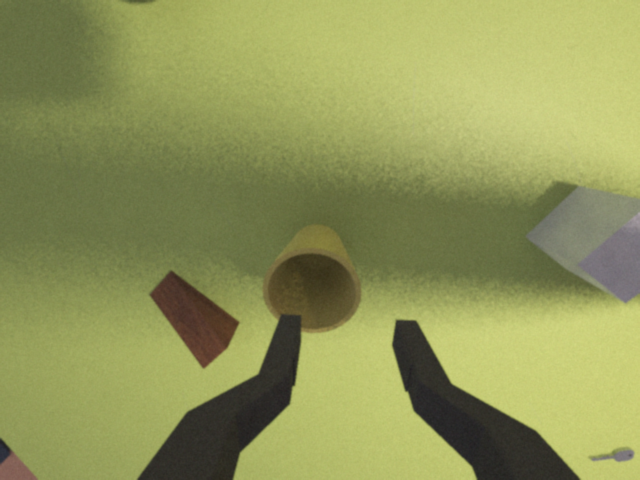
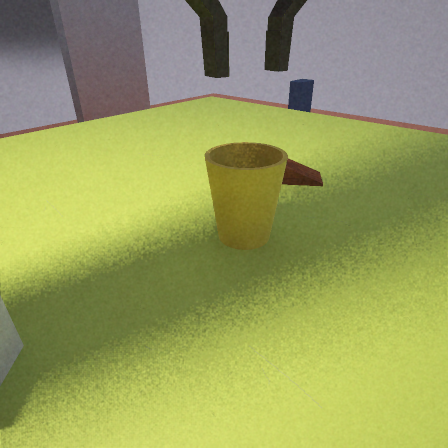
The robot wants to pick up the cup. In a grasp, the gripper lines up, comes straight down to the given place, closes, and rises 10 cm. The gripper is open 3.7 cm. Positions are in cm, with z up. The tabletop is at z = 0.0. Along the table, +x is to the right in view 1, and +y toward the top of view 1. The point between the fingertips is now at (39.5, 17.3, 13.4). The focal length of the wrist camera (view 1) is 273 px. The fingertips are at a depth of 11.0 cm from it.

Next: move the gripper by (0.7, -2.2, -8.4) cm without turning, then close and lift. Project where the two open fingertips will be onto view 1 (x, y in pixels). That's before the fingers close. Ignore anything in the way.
(323, 275) and (374, 277)

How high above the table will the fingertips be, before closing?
5.0 cm

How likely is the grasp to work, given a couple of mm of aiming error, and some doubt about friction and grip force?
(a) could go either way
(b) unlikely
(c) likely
c

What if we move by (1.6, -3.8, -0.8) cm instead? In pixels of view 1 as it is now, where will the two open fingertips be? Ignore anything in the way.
(339, 381) and (416, 385)

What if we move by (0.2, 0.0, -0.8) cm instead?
(307, 316) and (394, 320)

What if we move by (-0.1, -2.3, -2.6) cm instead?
(305, 330) and (376, 333)

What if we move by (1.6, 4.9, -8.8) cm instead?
(338, 173) and (397, 175)
